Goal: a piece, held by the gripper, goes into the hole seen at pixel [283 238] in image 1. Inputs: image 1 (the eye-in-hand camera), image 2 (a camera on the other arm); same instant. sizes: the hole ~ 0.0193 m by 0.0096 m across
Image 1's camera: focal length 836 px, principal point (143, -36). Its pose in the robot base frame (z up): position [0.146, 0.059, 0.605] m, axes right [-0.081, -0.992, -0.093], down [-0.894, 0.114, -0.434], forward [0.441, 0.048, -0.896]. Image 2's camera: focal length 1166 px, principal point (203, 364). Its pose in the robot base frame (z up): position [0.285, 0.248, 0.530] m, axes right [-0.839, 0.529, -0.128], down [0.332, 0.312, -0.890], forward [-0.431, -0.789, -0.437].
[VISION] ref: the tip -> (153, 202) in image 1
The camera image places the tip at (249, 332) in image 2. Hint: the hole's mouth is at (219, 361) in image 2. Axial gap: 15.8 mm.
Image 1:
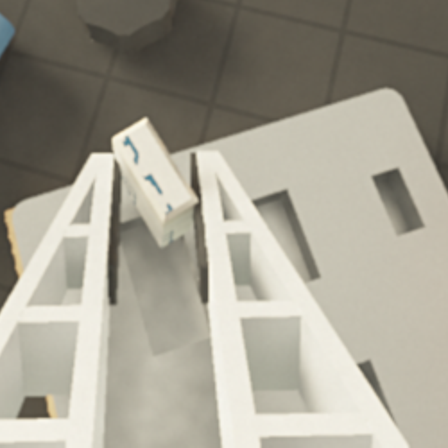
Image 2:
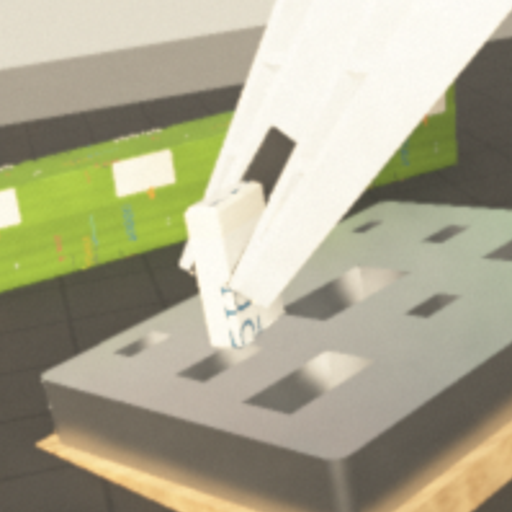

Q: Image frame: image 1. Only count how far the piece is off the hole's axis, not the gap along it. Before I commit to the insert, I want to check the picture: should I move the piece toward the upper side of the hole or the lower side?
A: Move it toward the lower side in the picture.
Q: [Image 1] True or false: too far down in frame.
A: False
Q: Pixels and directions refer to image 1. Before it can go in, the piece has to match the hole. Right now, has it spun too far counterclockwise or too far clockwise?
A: counterclockwise
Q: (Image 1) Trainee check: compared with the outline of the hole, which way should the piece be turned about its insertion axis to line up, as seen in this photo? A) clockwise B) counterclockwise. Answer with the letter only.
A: A
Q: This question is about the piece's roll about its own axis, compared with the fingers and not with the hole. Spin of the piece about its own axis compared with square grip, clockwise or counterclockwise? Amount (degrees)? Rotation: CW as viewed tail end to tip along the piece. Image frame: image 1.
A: counterclockwise, 30°
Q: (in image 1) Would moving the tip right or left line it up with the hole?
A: right
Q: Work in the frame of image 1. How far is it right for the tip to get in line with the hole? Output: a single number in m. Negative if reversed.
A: +0.0275
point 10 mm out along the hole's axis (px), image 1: (289, 230)
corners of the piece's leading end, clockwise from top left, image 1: (123, 176), (145, 163), (184, 228), (162, 242)
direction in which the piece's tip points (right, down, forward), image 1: [0.01, 0.46, 0.89]
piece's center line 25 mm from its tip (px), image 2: (225, 209)
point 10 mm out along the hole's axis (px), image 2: (211, 319)
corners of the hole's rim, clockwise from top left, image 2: (174, 375), (234, 341), (264, 347), (204, 382)
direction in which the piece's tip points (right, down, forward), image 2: [0.19, 0.91, 0.37]
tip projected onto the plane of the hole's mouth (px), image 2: (262, 405)
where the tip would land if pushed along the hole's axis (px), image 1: (153, 217)
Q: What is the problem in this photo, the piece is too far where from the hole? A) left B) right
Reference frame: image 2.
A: B
